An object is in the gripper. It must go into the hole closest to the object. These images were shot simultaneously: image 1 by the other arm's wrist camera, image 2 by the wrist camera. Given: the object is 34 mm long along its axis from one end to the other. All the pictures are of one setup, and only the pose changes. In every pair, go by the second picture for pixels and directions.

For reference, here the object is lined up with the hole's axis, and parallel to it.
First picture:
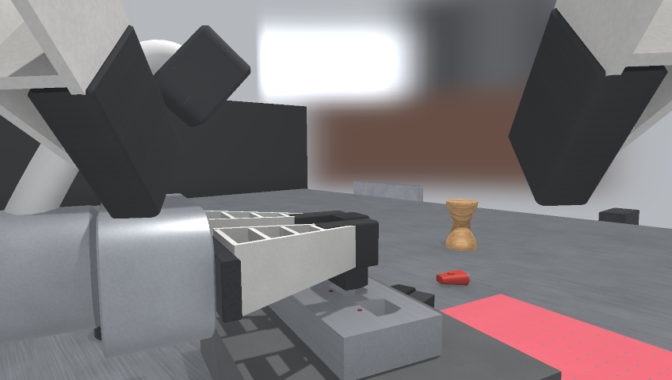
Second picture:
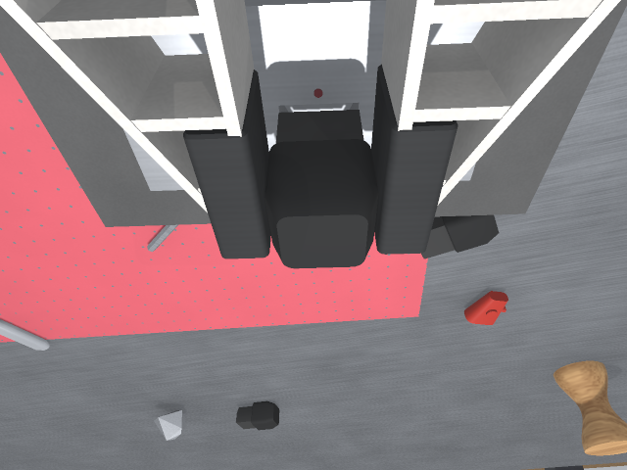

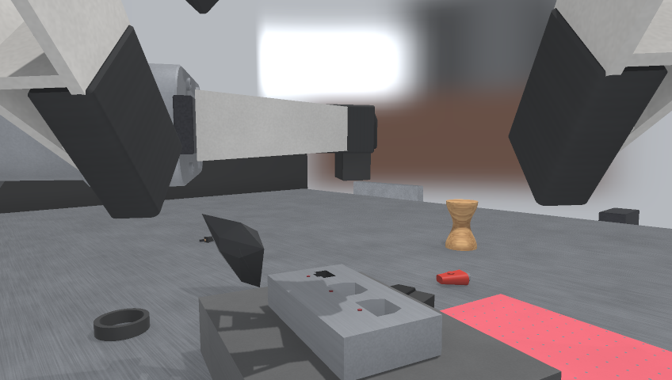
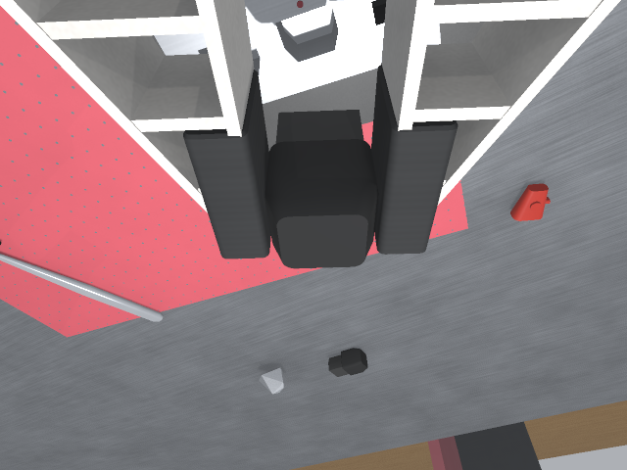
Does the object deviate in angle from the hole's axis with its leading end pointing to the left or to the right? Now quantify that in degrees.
Right, 1.9 degrees

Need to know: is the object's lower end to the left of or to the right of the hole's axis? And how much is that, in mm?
Right, 0.3 mm

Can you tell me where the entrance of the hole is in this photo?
x=309, y=35

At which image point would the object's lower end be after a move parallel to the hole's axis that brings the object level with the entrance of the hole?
x=311, y=42
